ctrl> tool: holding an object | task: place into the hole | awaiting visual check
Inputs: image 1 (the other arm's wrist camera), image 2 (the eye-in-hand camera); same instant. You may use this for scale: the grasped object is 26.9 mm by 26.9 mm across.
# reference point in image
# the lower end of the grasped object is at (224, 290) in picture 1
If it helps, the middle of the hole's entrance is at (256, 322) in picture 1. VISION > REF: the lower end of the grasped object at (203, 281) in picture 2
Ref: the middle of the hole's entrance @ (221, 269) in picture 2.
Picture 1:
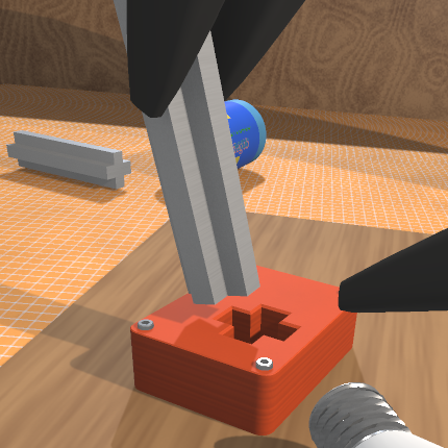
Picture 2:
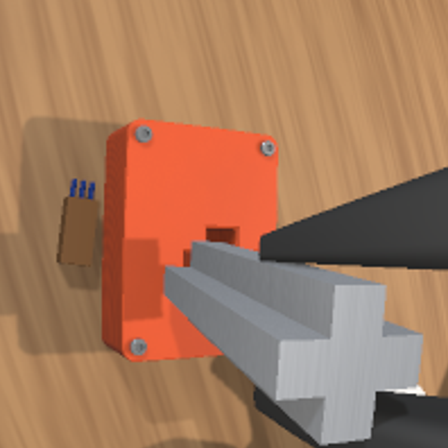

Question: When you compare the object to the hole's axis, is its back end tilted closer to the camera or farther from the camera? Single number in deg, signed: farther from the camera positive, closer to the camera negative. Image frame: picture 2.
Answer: -12.5

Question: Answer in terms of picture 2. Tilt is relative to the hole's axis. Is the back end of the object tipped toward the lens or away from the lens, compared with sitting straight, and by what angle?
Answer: Toward the lens, 12.5°

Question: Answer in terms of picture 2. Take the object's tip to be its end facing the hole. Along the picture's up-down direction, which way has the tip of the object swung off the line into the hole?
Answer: Upward

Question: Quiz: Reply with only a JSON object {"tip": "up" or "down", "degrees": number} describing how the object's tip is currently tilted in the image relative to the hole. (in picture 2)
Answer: {"tip": "up", "degrees": 5.0}

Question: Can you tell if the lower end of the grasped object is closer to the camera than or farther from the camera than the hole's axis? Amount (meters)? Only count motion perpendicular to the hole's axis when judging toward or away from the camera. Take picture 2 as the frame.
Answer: 0.0124 m closer
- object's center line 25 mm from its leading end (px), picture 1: (209, 225)
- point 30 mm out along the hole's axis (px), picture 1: (259, 248)
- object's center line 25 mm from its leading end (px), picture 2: (223, 292)
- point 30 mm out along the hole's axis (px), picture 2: (266, 274)
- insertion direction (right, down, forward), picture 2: [-0.47, -0.01, 0.88]
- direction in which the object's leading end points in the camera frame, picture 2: [-0.26, -0.07, 0.96]
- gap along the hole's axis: 0.0114 m
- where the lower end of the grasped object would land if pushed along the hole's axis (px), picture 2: (189, 278)
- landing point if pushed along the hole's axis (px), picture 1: (223, 317)

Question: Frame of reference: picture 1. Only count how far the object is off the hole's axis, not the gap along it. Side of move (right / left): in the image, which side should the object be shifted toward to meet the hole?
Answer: Right

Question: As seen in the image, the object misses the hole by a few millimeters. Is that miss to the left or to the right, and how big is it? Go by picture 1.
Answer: To the left, 12.8 mm

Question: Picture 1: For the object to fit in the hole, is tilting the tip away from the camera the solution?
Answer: Yes

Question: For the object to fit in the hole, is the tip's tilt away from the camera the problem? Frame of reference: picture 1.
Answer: No
